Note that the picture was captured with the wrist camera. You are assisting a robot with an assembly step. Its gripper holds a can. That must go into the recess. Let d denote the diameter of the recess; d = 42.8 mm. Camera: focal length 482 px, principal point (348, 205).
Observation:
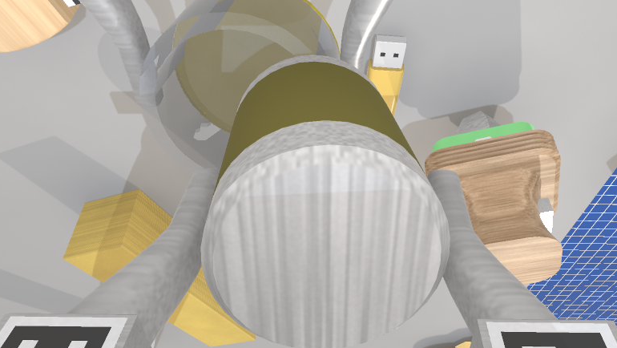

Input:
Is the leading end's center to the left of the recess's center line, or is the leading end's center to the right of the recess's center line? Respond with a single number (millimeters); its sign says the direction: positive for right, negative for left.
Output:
+18.8
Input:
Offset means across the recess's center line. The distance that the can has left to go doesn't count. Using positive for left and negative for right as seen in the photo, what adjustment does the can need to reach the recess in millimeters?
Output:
+18.8 mm
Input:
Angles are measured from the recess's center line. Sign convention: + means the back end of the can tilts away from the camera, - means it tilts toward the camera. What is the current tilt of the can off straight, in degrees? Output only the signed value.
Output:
-10.8
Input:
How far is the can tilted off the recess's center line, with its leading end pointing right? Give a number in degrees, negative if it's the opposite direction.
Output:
-4.0
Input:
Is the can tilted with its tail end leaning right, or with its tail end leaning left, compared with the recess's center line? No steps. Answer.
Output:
Right
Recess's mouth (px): (240, 113)
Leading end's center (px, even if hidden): (313, 130)
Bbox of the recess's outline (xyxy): [155, 29, 322, 180]
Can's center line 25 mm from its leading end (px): (318, 173)
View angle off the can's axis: 21.2°
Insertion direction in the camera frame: [0.02, -0.63, 0.78]
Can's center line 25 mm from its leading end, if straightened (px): (304, 189)
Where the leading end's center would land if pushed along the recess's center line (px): (314, 123)
